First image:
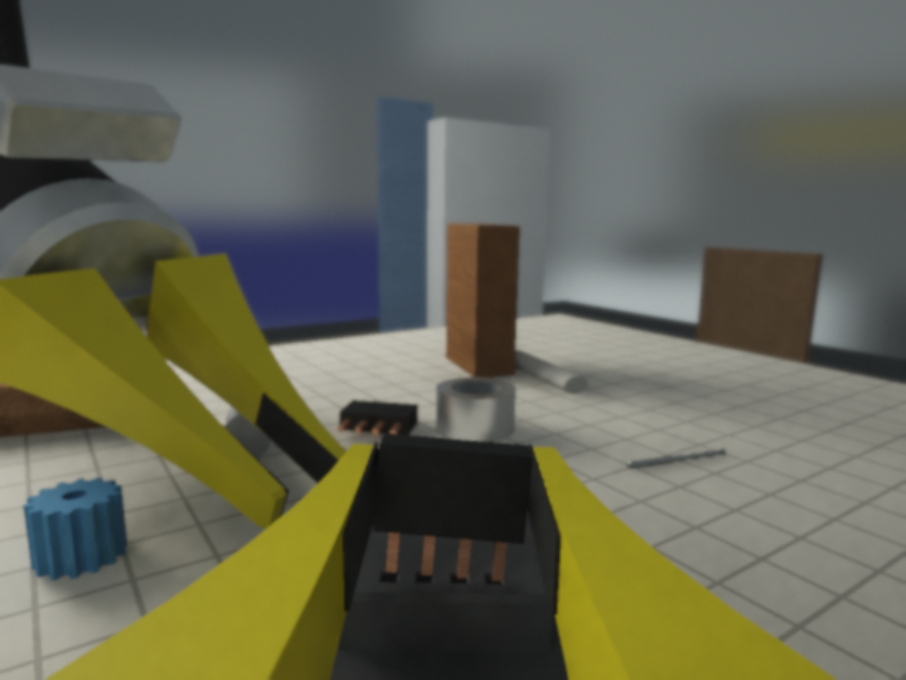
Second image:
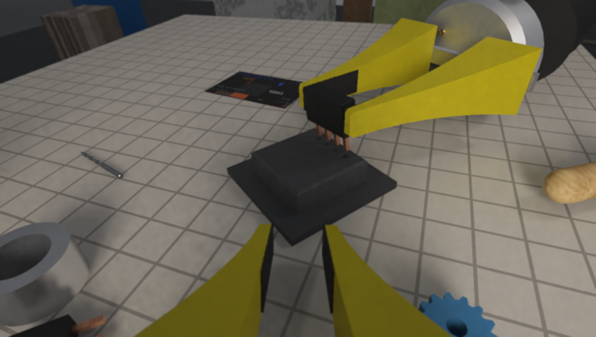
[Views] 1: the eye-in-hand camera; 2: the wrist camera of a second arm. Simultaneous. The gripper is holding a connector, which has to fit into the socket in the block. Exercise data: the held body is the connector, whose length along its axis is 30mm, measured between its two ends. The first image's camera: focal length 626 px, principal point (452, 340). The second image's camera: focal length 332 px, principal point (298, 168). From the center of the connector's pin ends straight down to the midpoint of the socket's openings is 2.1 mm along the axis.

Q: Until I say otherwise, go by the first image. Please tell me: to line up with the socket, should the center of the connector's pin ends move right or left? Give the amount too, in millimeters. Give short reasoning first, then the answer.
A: Leading end at (444, 573), socket at (441, 577)
Gap along the axis ≈ 2.1 mm
Pushed straight in, it lands at (444, 582)
Its miss has a component of 2.6 px right
Scale that way ≈ 4.38 px/mm
Offset = 2.6 / 4.38 = 0.6 mm
Answer: 0.6 mm left
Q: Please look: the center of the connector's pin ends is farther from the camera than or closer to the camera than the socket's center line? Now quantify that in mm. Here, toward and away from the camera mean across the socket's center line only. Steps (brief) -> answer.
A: The first image: leading end at (444, 573), socket at (441, 577)
The second image: leading end at (332, 141), socket at (331, 146)
Let g be the gap along the axis, d the offset away from the first image's camera, and s the offset to the right in the first image
s ≈ 0.6 mm
In the first image it looks 0.8 mm out along the axis: 0.84 g + 0.54 d = 0.8
In the second image it looks 2.6 mm out along the axis: 0.84 g - 0.35 d + 0.41 s = 2.6
Solving: g = 2.1 mm, d = -1.7 mm
Answer: 1.7 mm closer
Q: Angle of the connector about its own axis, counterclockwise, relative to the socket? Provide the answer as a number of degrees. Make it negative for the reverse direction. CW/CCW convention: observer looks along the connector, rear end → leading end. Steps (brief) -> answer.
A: Across its leading end, its midline runs from (386, 569) to (502, 578)
Matched to the socket, that would run from (386, 569) to (502, 578)
So it's rolled about 0°
Answer: 0
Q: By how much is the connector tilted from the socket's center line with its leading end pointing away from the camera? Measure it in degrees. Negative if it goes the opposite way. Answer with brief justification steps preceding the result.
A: Leading end at (444, 573)
30 mm back along its center line: (456, 444)
If it were straight, that would be at (446, 448)
The difference has a component of 5.0 px farther from the camera
At about 1.69 px/mm, that's 5.0 / 1.69 = 3.0 mm
Its rear end leans asin(3.0 / 30) = 6° that way, so its leading end points closer to the camera
Answer: -6
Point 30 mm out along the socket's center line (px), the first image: (443, 454)
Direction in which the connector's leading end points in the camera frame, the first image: [-0.09, 0.99, 0.10]
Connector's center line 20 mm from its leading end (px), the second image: (329, 110)
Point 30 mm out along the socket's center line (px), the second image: (332, 98)
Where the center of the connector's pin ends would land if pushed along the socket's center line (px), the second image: (332, 144)
